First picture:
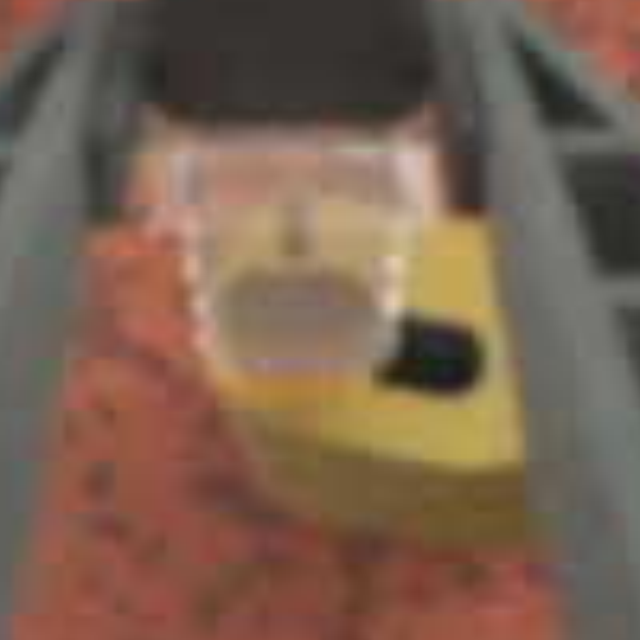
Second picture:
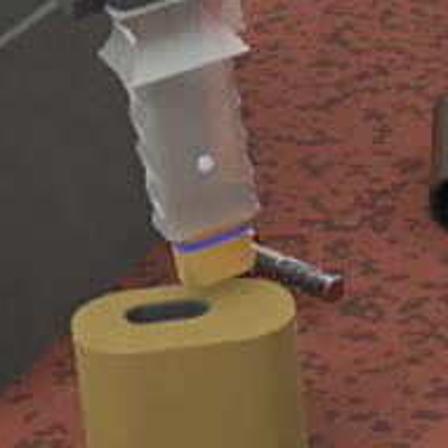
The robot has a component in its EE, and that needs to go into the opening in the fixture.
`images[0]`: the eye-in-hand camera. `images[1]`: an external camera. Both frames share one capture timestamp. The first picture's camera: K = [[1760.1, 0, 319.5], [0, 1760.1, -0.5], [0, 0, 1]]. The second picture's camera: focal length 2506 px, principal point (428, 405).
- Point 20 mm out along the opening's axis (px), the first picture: (394, 264)
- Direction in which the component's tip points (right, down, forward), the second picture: [0.12, 0.81, 0.57]
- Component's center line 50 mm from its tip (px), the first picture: (288, 39)
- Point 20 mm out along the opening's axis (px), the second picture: (153, 190)
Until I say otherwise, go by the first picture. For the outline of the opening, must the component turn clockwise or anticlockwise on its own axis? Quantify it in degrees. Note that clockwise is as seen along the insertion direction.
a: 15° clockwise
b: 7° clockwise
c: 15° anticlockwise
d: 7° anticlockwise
a
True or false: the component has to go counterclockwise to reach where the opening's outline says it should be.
False.
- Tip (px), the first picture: (298, 370)
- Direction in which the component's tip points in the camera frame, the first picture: [0.00, 0.58, 0.82]
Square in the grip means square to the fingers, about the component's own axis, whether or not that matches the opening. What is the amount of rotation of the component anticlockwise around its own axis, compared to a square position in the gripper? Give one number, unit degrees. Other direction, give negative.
0
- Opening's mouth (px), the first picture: (412, 353)
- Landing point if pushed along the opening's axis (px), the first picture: (303, 383)
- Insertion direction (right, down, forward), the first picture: [0.11, 0.51, 0.85]
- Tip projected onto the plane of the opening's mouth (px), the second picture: (220, 291)
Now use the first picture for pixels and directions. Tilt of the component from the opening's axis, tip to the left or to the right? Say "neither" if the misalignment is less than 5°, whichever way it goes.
Left
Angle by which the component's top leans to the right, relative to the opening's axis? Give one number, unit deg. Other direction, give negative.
7
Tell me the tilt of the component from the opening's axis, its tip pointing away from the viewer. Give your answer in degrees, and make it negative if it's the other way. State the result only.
-3
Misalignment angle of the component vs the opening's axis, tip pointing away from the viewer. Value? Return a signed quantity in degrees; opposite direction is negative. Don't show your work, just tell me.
-3
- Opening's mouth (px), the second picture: (167, 311)
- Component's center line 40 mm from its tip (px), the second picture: (171, 37)
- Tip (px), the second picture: (218, 271)
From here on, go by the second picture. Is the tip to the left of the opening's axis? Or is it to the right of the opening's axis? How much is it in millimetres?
Right, 8 mm
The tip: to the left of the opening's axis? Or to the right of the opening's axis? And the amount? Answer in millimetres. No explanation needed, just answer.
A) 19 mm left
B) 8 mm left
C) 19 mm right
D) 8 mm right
D
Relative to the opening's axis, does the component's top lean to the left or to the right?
Left
